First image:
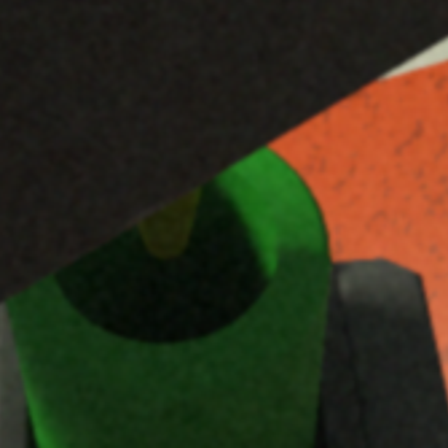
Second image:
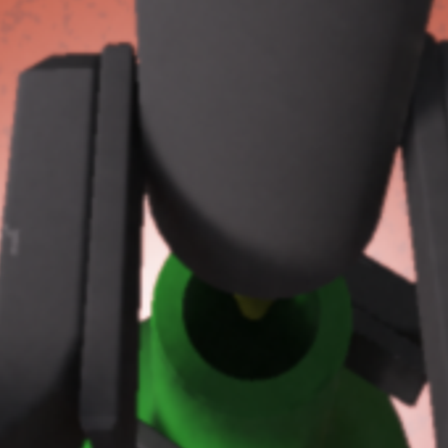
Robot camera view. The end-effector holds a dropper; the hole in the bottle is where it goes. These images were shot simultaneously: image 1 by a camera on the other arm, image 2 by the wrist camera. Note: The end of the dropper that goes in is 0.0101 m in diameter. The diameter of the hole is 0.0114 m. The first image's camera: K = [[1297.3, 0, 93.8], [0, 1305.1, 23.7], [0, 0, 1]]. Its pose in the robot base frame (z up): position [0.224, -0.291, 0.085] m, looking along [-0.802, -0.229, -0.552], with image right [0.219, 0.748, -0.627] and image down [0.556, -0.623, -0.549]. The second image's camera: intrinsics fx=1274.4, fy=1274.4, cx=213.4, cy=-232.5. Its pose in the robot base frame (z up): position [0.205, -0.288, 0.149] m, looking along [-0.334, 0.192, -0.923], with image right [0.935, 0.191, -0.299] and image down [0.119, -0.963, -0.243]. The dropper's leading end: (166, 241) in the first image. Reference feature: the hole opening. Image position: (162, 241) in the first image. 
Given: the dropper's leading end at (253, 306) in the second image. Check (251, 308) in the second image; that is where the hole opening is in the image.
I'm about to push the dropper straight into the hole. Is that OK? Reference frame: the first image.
Yes. It's lined up and straight, so guide it straight in.

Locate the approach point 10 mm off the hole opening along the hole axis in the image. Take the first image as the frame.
(154, 112)

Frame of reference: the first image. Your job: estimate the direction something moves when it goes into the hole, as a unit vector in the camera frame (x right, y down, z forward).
[0.08, 0.69, 0.72]

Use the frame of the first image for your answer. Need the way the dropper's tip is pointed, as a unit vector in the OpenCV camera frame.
[0.08, 0.69, 0.72]

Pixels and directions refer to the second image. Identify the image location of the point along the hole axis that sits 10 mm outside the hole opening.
(256, 256)

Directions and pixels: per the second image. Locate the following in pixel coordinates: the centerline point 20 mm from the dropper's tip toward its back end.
(263, 195)

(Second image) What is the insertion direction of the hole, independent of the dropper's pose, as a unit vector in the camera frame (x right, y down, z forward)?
[-0.02, 0.70, 0.72]

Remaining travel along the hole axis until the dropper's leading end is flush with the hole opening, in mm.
0.2 mm

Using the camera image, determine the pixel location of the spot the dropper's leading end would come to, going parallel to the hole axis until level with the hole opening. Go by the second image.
(253, 307)

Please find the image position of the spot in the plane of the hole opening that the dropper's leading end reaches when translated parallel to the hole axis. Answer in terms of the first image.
(166, 243)

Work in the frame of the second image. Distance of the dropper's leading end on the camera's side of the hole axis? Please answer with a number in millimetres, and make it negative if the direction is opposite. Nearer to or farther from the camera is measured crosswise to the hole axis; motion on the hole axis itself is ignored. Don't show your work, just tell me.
-0.1

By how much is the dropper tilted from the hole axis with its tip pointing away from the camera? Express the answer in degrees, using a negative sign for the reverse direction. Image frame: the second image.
0
